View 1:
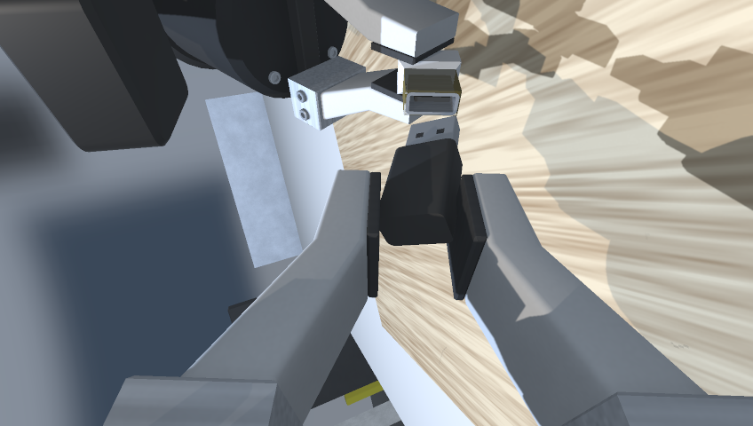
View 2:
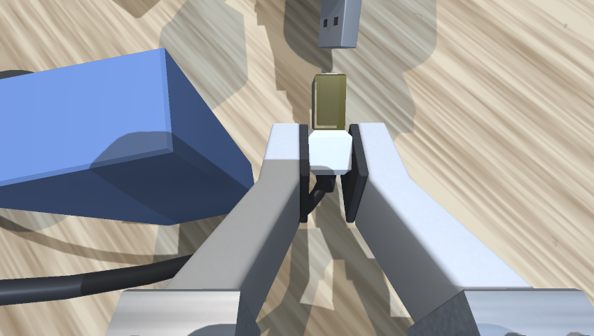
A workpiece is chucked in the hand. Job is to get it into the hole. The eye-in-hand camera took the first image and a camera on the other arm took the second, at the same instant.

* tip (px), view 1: (435, 126)
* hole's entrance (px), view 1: (432, 104)
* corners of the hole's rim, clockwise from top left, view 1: (409, 95), (456, 96), (453, 112), (408, 111)
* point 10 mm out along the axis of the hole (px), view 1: (435, 124)
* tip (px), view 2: (336, 48)
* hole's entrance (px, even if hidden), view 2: (327, 78)
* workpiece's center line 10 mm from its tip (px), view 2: (340, 3)
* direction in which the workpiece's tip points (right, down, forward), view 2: [-0.05, 0.93, 0.36]
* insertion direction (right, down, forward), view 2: [0.00, 0.99, 0.17]
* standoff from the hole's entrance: 0.0075 m
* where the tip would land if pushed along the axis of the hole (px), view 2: (335, 78)
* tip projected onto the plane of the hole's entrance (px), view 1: (432, 111)
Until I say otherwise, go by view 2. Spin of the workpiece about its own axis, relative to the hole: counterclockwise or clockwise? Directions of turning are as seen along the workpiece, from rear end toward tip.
counterclockwise
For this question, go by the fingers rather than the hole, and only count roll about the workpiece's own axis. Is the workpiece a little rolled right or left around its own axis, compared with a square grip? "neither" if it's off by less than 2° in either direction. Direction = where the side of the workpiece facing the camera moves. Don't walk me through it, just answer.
right
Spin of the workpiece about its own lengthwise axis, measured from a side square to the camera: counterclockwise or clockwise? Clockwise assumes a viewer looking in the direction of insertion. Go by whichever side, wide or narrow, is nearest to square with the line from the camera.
counterclockwise
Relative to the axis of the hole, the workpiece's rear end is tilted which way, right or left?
right
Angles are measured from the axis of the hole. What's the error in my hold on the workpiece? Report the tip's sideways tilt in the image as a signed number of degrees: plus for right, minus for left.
-4°
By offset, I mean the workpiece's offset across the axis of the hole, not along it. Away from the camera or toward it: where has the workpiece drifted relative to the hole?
Away from it
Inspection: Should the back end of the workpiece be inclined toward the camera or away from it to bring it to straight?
The back end should be inclined 11° away from the camera.
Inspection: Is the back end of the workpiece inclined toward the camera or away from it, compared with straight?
The back end is inclined 11° toward the camera.
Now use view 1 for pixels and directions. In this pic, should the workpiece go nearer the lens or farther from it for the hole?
Nearer
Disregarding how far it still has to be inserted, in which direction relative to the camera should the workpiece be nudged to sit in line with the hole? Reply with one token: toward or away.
toward
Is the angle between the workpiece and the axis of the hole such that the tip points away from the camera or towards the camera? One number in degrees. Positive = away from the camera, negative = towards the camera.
0
